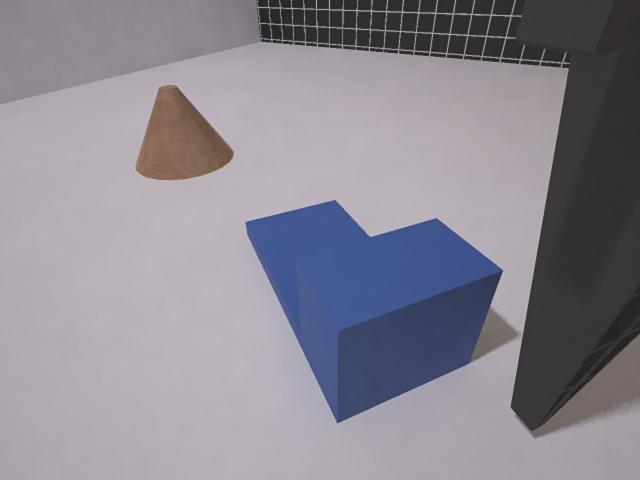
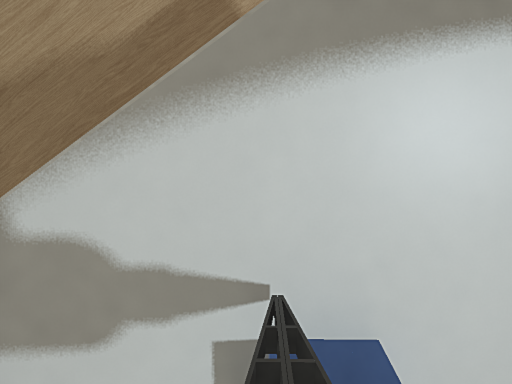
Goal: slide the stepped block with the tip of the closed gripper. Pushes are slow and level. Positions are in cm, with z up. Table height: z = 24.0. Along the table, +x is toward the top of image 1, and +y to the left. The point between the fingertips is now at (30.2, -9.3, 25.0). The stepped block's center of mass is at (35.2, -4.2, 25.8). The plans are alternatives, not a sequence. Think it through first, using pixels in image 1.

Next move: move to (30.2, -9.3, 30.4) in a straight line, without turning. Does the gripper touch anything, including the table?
Path of the gripper's tip: (526, 415) to (596, 301)
Height above the table: 1.0 cm to 6.4 cm
Nothing is in the way.
Answer: No

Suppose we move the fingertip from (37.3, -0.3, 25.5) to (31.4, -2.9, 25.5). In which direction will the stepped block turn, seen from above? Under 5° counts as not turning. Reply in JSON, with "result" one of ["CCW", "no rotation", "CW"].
Center of mass: (360, 291)
Path: (274, 266) to (332, 376)
Looking along the push, its line passes 2.7 cm right of the center of mass.
Pushing on the right turns it counterclockwise.
Answer: {"result": "CCW"}

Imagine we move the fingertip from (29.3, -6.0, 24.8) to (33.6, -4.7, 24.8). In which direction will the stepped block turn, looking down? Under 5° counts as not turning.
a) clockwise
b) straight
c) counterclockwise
Center of mass: (360, 291)
Path: (430, 450) to (374, 339)
The line of the push goes through the center of mass.
That leaves almost no lever to turn it.
Answer: b

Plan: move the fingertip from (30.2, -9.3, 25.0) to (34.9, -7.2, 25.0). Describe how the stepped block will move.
Center of mass: (360, 291)
Path: (526, 415) to (430, 309)
Looking along the push, its line passes 2.6 cm right of the center of mass.
Pushing on the right turns it counterclockwise.
Answer: It slides, and turns counterclockwise by about 15° (seen from above).
